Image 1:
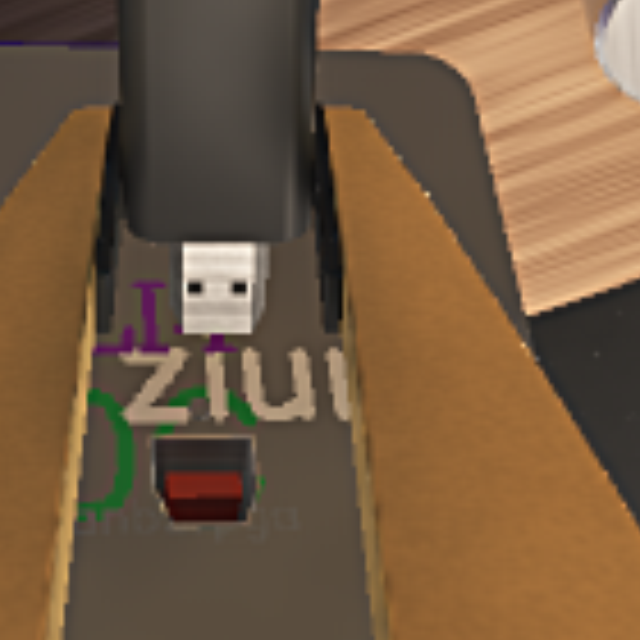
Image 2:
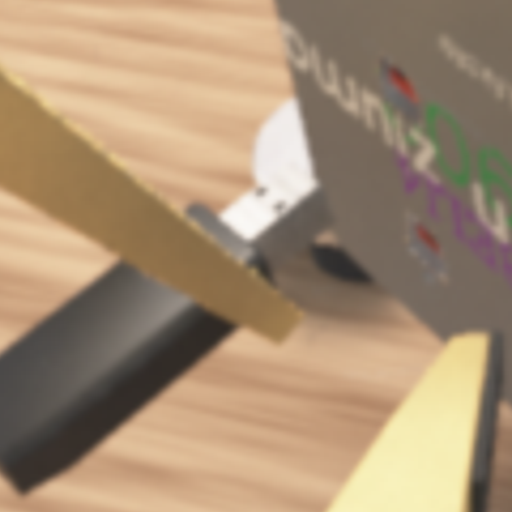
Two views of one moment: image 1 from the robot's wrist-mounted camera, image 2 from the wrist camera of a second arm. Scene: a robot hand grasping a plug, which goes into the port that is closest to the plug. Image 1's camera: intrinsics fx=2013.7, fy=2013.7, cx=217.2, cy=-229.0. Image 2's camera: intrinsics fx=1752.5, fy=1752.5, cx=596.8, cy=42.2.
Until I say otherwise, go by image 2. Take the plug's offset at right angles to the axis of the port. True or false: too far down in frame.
True
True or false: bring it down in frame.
False
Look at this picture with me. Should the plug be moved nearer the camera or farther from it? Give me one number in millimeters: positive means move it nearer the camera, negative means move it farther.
+5.3 mm
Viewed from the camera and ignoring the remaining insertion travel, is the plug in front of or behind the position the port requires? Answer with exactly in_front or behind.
behind
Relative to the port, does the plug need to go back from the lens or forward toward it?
Forward toward the lens, 5.3 mm.
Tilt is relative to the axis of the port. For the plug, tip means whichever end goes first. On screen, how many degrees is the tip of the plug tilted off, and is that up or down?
9°, up
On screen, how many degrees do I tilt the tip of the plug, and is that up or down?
9°, down
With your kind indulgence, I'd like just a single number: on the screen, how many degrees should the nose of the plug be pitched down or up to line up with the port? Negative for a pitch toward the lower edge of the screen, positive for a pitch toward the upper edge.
-9°
